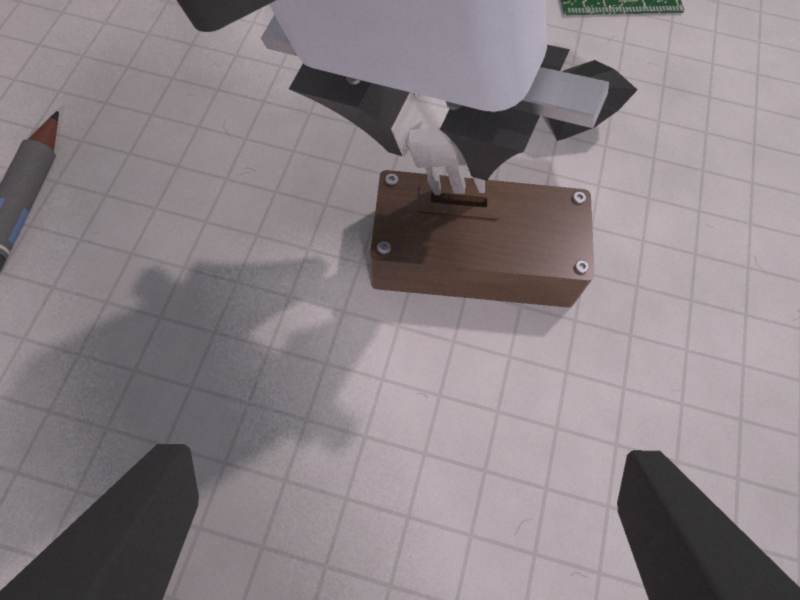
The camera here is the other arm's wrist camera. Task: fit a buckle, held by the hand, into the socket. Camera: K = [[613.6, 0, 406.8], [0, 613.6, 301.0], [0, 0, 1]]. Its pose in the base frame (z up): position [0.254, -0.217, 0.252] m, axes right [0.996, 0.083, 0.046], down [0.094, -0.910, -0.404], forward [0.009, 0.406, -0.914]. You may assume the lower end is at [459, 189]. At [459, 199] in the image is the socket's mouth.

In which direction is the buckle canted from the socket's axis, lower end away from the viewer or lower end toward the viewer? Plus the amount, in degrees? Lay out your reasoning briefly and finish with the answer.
Lower end at [459, 189]
30 mm back along its center line: [448, 150]
If it were straight, that would be at [469, 144]
The difference has a component of 8.3 px toward the viewer
At about 2.13 px/mm, that's 8.3 / 2.13 = 3.9 mm
Its upper end leans asin(3.9 / 30) = 7° that way, so its lower end points away from the viewer
Answer: Away, 7 degrees
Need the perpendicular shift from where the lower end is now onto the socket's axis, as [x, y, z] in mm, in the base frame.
[0.3, -2.7, 0.0]
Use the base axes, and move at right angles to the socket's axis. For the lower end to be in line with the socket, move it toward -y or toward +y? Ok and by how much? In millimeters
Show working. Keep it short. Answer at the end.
Move to the right ≈ 0.6 mm, along [0.99, -0.13, 0.00]
Move away from the viewer ≈ -2.6 mm, along [0.13, 0.99, 0.00]
y: 0.6 × -0.13 + -2.6 × 0.99 = -2.7 mm
Answer: -y, 2.7 mm
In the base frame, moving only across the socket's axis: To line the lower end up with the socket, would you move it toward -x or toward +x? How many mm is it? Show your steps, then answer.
Move to the right ≈ 0.6 mm, along [0.99, -0.13, 0.00]
Move away from the viewer ≈ -2.6 mm, along [0.13, 0.99, 0.00]
x: 0.6 × 0.99 + -2.6 × 0.13 = 0.3 mm
Answer: +x, 0.3 mm
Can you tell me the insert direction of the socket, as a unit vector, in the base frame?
[0.00, 0.00, -1.00]
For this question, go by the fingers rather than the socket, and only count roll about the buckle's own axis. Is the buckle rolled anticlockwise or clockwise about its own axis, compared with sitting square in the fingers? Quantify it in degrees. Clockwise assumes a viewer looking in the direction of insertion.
Anticlockwise, 21 degrees
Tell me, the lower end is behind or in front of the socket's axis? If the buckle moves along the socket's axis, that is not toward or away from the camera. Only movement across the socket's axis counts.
Behind
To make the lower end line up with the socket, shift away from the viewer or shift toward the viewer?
Toward
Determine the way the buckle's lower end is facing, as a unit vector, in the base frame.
[0.26, 0.10, -0.96]
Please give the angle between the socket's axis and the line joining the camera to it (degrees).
34 degrees
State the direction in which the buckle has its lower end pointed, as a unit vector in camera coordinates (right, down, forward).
[0.23, 0.33, 0.92]
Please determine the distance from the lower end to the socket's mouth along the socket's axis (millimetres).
3.8 mm
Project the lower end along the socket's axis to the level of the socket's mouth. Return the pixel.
[458, 194]
